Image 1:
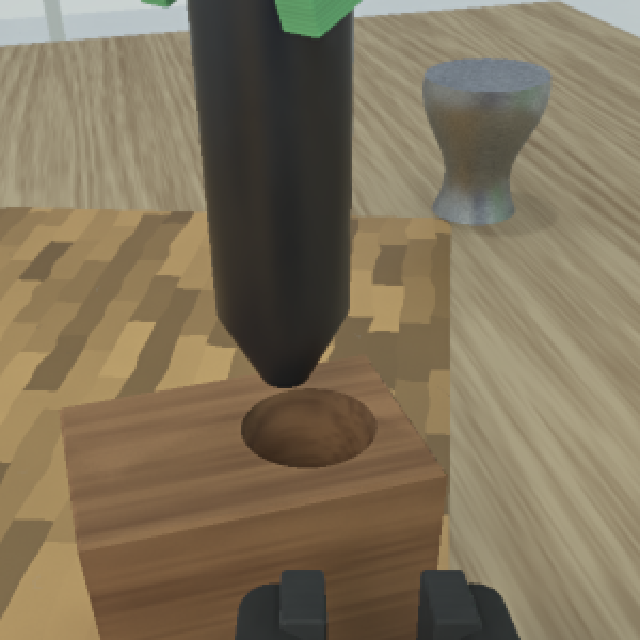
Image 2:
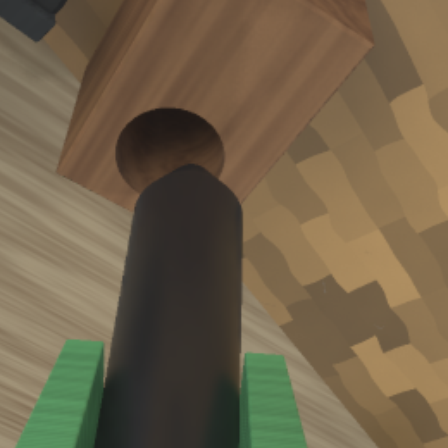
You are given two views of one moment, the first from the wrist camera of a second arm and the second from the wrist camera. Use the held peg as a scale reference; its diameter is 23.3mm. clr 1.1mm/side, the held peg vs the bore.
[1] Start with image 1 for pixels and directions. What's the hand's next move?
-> Shift the held peg 4.0 mm to the right and 3.9 mm nearer to the camera. Then guide it straight in.
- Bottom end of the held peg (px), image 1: (285, 374)
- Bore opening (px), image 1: (308, 426)
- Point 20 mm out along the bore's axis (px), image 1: (306, 331)
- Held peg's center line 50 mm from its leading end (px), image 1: (274, 86)
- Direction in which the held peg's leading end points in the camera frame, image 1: [0.03, 0.77, 0.64]
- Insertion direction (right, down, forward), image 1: [0.03, 0.77, 0.64]
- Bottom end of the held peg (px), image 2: (191, 180)
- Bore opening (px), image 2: (169, 157)
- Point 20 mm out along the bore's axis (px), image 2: (163, 209)
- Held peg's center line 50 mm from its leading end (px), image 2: (176, 340)
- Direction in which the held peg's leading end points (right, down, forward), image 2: [0.10, -0.73, 0.67]
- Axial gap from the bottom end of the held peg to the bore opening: 9.0 mm
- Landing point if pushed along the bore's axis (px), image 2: (193, 158)
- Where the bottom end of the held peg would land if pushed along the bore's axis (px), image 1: (287, 414)
